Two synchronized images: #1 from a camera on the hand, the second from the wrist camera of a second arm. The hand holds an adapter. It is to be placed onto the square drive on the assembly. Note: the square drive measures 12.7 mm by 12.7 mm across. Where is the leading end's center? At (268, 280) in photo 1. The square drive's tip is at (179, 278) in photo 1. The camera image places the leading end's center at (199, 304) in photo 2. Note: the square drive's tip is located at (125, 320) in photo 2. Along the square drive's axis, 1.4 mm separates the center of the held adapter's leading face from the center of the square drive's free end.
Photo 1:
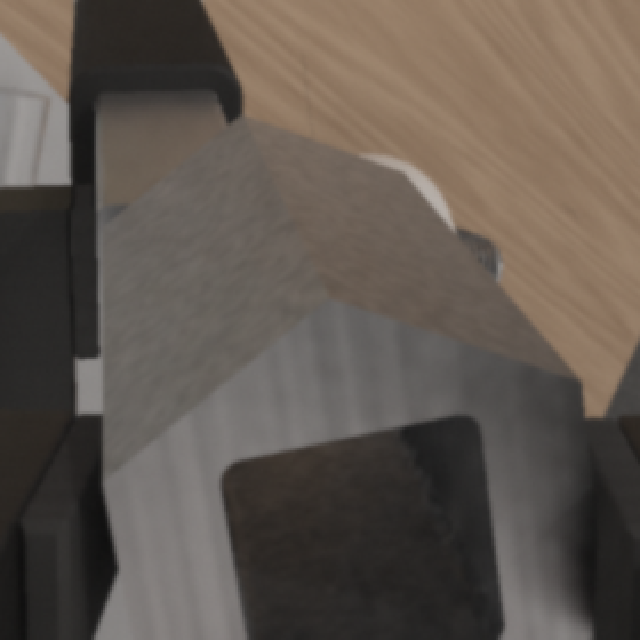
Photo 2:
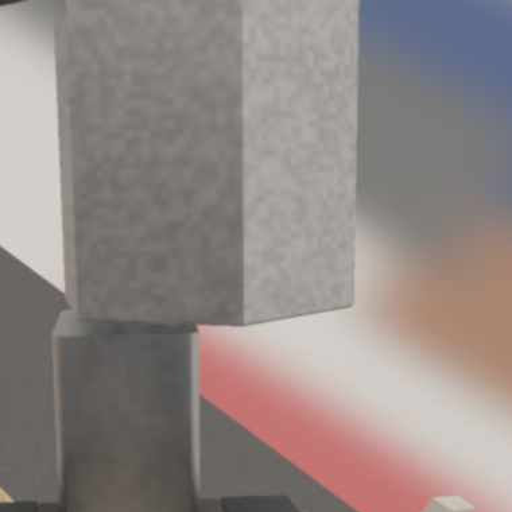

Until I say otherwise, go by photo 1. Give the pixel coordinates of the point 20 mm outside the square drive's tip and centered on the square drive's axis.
(198, 390)

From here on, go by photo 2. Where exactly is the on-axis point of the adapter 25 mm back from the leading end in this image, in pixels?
(195, 22)

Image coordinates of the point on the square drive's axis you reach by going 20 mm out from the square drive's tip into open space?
(120, 97)

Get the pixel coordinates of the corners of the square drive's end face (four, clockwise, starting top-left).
(62, 310), (187, 307), (200, 333), (50, 336)

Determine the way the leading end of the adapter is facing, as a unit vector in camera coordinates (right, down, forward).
[0.03, 0.99, 0.16]

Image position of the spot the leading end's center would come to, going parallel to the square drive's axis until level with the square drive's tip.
(199, 319)

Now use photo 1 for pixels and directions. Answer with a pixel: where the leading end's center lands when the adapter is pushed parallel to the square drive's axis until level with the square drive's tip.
(266, 274)

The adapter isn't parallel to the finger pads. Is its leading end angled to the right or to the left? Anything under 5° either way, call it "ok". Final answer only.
Left

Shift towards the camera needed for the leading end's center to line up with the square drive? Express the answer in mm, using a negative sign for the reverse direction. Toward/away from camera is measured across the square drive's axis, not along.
1.6

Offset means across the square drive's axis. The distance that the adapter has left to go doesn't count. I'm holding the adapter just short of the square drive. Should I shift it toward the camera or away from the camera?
I should shift it toward the camera.

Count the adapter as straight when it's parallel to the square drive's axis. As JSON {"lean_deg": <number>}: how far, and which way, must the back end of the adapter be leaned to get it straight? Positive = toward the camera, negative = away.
{"lean_deg": -2.3}

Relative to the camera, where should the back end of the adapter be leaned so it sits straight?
Away from the camera

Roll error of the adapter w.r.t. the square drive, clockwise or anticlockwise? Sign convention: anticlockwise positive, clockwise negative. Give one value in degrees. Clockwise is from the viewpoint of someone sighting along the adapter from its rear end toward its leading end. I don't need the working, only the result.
8.5

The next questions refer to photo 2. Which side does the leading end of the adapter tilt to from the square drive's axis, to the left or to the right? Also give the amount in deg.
Right, 0.5°

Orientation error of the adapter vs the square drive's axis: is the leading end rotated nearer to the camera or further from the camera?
Nearer

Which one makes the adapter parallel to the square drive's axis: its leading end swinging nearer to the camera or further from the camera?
Further
